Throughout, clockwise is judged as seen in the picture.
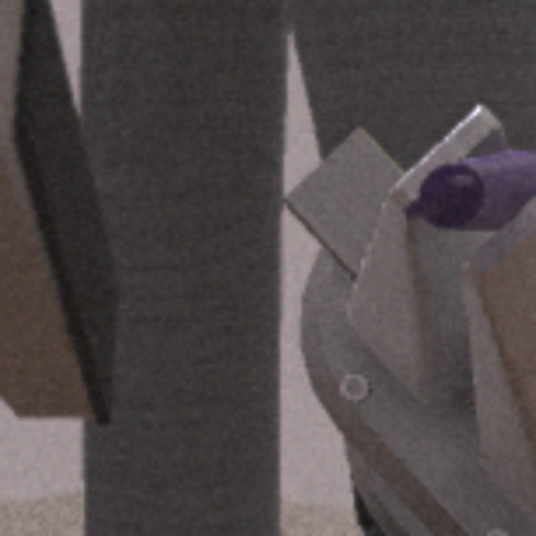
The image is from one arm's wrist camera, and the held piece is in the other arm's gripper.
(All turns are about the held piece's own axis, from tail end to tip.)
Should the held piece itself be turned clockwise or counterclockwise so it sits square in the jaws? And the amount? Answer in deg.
Counterclockwise, 11°
